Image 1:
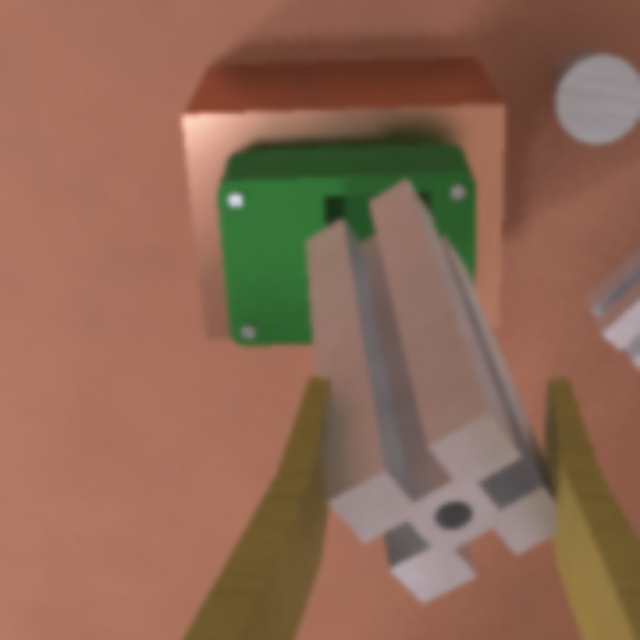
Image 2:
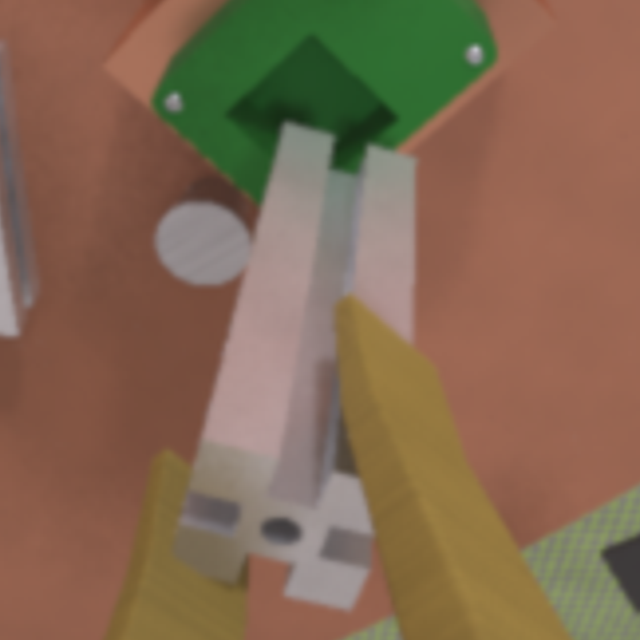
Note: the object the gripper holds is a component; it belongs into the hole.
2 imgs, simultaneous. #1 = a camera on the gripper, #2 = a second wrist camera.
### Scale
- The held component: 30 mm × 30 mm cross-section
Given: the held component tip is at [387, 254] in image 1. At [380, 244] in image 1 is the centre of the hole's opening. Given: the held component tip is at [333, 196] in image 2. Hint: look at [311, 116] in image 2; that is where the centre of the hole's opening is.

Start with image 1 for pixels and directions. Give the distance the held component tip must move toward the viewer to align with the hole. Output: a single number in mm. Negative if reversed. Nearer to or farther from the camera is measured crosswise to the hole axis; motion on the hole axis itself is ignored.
-9.8
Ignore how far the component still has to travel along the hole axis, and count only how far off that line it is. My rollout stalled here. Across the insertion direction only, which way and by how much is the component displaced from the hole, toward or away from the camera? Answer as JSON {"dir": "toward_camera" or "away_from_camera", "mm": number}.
{"dir": "toward_camera", "mm": 9.8}
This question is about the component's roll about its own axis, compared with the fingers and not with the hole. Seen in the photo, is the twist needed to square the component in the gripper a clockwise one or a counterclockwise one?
It's a clockwise twist.
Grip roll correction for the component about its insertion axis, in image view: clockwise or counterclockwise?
clockwise
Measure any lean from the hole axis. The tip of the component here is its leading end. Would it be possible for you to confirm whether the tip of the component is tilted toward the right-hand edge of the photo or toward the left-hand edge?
It is tilted toward the left-hand edge.
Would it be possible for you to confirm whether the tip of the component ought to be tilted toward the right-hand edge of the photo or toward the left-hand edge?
It ought to be tilted toward the right-hand edge.
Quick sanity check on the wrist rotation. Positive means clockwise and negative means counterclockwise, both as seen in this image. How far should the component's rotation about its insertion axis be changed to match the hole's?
30.5°
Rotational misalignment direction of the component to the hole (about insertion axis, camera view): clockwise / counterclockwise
counterclockwise
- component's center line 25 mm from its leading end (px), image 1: [398, 300]
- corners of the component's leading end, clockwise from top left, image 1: [306, 240], [406, 178], [465, 268], [369, 325]
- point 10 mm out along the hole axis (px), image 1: [381, 259]
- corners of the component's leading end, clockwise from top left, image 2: [285, 122], [415, 157], [378, 265], [255, 233]
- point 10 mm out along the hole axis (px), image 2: [309, 133]
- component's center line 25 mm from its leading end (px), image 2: [324, 256]
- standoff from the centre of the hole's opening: 27.8 mm
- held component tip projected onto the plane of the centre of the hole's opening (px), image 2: [337, 144]
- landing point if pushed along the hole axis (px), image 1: [381, 212]
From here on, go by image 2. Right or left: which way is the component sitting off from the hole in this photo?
right
